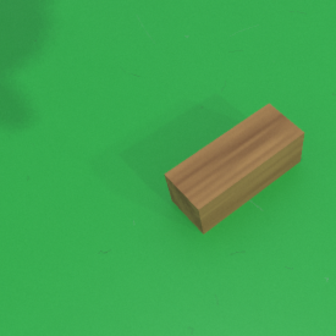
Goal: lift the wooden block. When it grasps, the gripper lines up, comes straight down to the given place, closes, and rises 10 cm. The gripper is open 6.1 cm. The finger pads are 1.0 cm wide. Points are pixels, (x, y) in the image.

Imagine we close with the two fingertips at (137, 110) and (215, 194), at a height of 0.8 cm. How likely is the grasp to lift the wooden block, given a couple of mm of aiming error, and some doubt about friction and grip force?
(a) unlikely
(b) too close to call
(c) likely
a
